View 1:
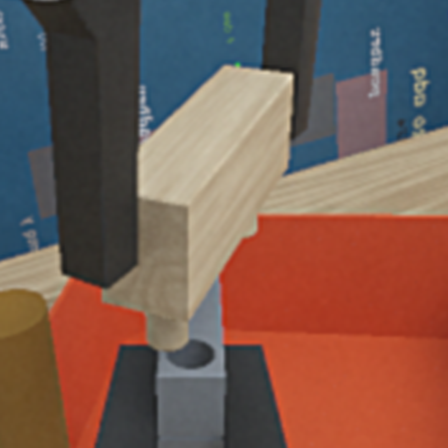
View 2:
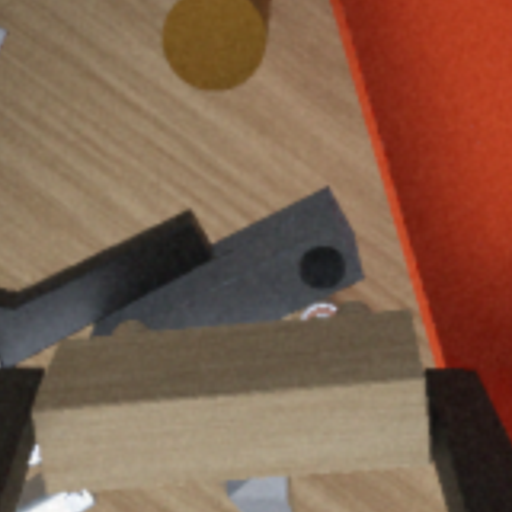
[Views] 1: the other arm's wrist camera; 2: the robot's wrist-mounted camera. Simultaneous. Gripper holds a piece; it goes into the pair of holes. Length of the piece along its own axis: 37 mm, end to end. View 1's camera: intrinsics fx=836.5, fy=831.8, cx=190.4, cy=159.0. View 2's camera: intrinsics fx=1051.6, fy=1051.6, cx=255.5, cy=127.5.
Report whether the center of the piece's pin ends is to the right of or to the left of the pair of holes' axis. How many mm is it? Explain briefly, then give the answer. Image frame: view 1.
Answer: Leading end at (207, 279), pair of holes at (190, 290)
Gap along the axis ≈ 1.2 mm
Pushed straight in, it lands at (207, 284)
Its miss has a component of 16.2 px to the right
Scale that way ≈ 4.73 px/mm
Offset = 16.2 / 4.73 = 3.4 mm
So: 3.4 mm right
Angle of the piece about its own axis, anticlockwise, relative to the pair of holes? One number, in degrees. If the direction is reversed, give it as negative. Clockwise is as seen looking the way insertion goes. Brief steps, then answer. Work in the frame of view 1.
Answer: Across its leading end, its midline runs from (190, 275) to (224, 283)
Matched to the pair of holes, that would run from (188, 279) to (225, 279)
So it's rolled about 21° clockwise
So: -21
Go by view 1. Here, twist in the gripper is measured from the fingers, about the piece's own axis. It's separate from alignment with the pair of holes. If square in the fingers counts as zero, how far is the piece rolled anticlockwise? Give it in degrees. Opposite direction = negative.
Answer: 8
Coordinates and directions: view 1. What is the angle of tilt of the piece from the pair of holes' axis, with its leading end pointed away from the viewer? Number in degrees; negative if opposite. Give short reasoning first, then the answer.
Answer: Leading end at (207, 279)
30 mm back along its center line: (208, 153)
If it were straight, that would be at (208, 150)
The difference has a component of 2.6 px toward the viewer
At about 1.98 px/mm, that's 2.6 / 1.98 = 1.3 mm
Its back end leans asin(1.3 / 30) = 2° that way, so its leading end points away from the viewer
So: 2
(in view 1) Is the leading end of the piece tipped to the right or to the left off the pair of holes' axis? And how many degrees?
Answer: 0 degrees
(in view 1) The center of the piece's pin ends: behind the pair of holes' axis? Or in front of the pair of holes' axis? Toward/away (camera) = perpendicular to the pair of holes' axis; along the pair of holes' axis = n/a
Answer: behind
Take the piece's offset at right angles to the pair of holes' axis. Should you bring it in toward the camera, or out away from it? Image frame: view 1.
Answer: In toward the camera
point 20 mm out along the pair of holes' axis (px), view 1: (190, 206)
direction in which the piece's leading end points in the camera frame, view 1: [0.00, 0.90, 0.44]
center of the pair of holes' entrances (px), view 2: (223, 316)
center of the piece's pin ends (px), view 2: (242, 327)
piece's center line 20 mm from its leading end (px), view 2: (236, 383)
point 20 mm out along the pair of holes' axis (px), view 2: (219, 367)
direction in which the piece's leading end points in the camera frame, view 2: [0.04, -0.31, 0.95]
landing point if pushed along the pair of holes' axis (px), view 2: (242, 324)
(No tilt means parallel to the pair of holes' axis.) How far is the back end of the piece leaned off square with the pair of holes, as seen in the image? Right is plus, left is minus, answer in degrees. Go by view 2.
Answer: -2°
